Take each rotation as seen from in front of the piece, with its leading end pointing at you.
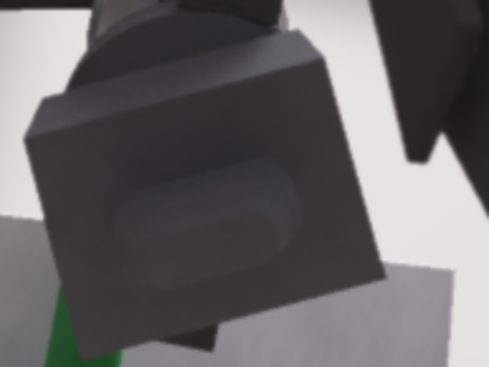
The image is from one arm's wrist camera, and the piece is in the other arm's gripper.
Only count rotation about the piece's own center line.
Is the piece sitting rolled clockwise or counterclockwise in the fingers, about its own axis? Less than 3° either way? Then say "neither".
Counterclockwise

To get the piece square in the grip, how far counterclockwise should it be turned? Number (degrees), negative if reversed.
-26
